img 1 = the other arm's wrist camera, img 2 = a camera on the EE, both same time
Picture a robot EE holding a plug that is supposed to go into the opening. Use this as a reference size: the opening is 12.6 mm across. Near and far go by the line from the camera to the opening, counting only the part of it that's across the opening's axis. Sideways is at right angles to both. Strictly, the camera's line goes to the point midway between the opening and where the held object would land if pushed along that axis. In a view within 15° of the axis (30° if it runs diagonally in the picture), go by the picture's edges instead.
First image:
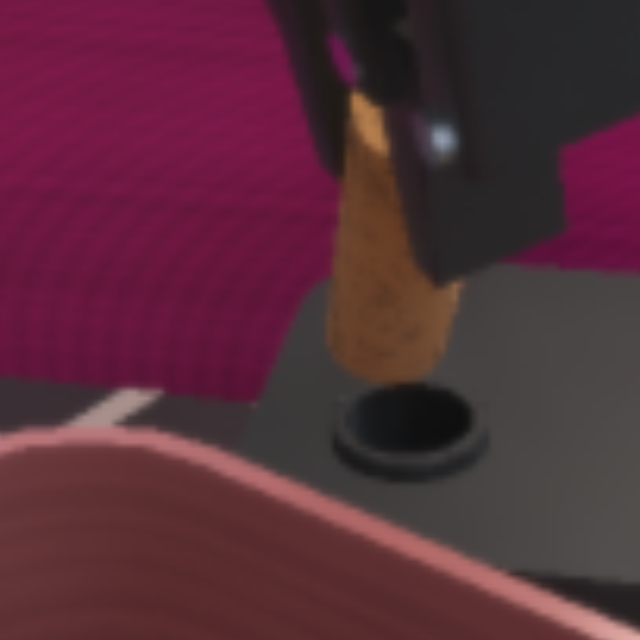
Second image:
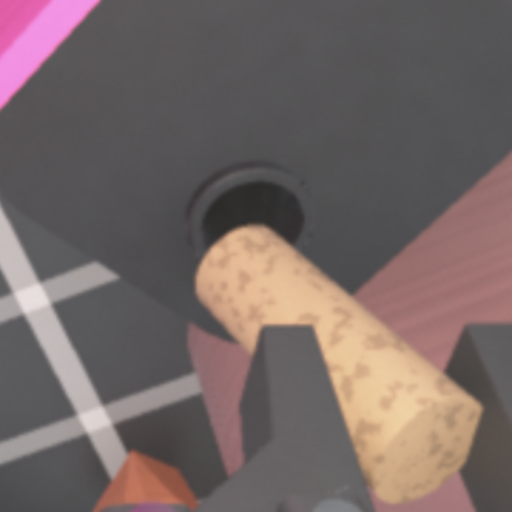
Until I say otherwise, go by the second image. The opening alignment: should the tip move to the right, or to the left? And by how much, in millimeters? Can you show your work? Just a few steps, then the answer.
Tip at (238, 268), opening at (252, 225)
Gap along the axis ≈ 7.8 mm
Pushed straight in, it lands at (223, 231)
Its miss has a component of 28.8 px to the left
Scale that way ≈ 8.32 px/mm
Offset = 28.8 / 8.32 = 3.5 mm
So: right, 3.5 mm
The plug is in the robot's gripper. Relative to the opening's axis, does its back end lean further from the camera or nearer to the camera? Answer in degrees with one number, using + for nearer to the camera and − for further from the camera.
-11
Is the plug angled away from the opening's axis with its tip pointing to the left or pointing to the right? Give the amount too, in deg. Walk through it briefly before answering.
Tip at (238, 268)
30 mm back along its center line: (418, 440)
If it were straight, that would be at (314, 451)
The difference has a component of 100.8 px to the right
At about 10.73 px/mm, that's 100.8 / 10.73 = 9.4 mm
Its back end leans asin(9.4 / 30) = 18° that way, so its tip points to the left
So: left, 18°
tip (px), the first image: (385, 336)
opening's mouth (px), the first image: (410, 418)
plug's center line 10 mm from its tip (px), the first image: (397, 270)
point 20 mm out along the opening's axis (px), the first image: (406, 240)
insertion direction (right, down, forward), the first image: [0.04, 0.79, 0.61]
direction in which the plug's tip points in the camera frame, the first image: [-0.08, 0.53, 0.84]
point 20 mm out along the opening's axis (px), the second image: (298, 327)
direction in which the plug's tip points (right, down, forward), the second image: [-0.40, -0.47, 0.79]
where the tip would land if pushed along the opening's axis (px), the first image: (387, 403)
